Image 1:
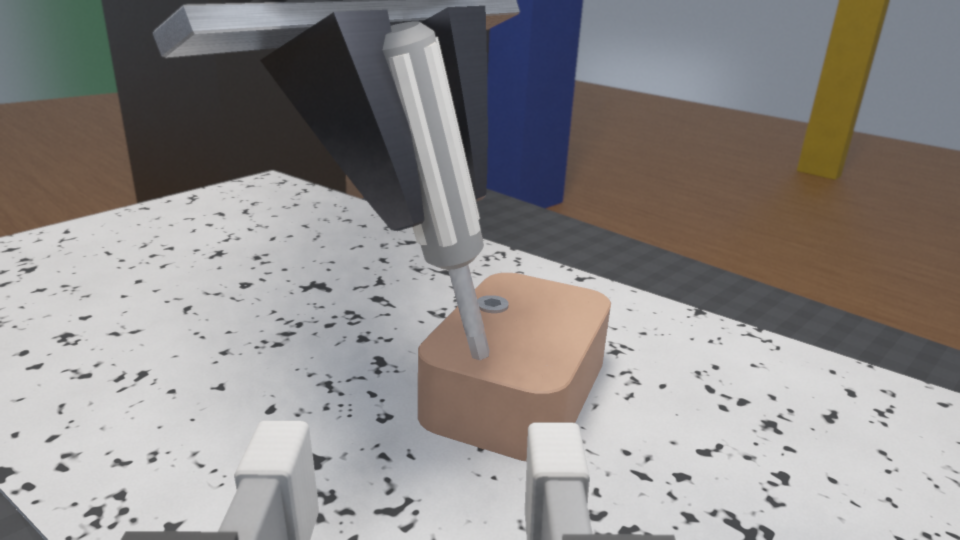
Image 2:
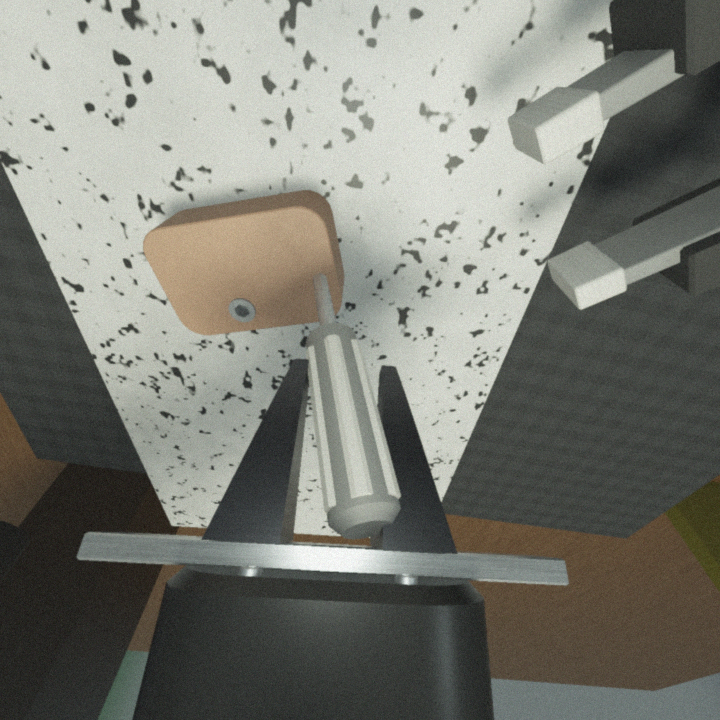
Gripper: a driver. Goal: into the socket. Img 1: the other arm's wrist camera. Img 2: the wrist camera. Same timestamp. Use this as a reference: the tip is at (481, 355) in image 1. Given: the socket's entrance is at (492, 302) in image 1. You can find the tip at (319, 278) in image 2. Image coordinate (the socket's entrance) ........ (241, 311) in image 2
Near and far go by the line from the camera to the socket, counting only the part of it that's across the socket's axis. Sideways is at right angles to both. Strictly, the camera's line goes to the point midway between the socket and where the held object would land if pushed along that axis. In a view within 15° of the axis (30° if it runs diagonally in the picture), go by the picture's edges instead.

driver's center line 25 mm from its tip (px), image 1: (464, 292)
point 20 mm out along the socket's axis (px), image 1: (495, 255)
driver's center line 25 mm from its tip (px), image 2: (326, 315)
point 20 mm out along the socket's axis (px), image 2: (229, 334)
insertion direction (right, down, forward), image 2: [0.02, -0.62, 0.79]
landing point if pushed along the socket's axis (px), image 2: (319, 276)
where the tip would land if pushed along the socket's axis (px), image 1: (480, 361)
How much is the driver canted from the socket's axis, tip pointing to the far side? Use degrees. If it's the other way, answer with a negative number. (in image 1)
5
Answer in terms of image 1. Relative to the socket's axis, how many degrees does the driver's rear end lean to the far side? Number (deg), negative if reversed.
-5
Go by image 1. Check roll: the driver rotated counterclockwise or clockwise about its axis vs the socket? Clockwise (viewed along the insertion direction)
clockwise
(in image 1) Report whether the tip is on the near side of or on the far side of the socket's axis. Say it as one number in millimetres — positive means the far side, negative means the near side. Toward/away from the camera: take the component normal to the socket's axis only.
-42.6
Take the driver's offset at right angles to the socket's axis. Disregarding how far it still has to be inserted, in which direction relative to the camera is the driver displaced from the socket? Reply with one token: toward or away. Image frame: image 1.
toward
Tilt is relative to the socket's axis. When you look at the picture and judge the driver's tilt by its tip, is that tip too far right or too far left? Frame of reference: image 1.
The tip is too far right.
